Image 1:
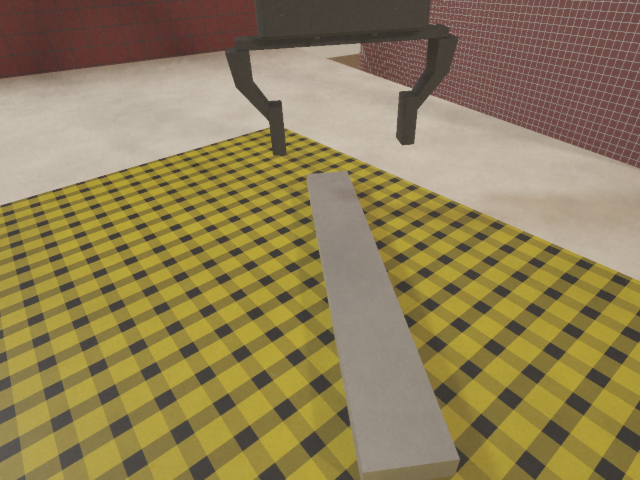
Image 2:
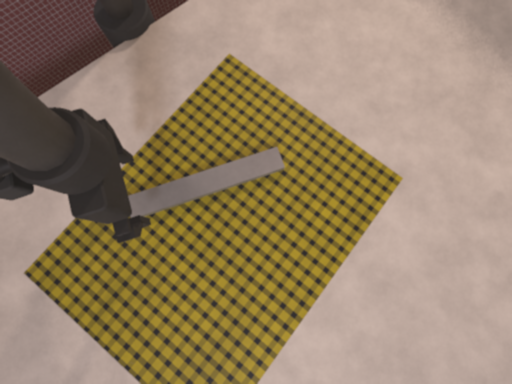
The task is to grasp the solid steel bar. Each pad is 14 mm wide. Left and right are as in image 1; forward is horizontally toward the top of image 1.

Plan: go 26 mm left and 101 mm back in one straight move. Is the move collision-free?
Yes.
